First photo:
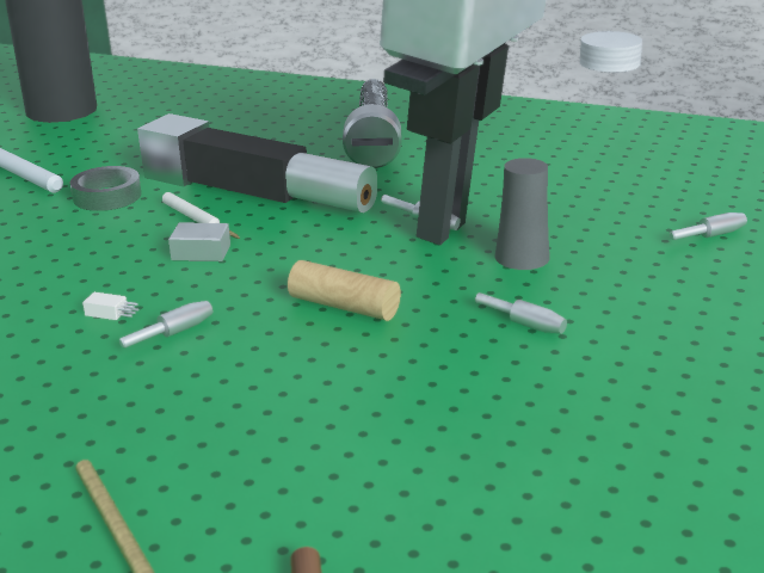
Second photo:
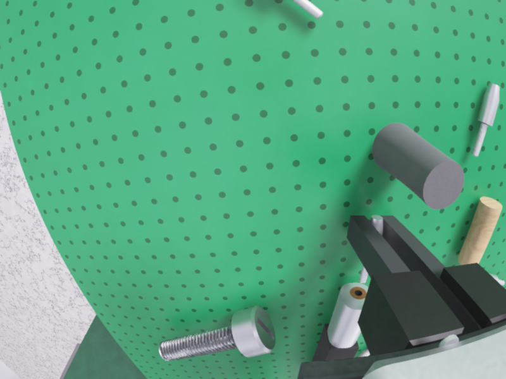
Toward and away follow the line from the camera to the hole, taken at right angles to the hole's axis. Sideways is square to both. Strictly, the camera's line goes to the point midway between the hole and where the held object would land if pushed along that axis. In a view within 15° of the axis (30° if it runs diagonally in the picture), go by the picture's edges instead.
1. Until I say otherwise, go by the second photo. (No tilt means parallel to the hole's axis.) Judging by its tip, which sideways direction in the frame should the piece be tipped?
Left
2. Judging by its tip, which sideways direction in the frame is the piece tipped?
Right
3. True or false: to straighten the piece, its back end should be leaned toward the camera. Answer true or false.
true
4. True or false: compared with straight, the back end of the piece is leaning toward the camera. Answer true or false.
false
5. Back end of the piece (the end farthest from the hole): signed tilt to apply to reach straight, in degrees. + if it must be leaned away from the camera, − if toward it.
-6°
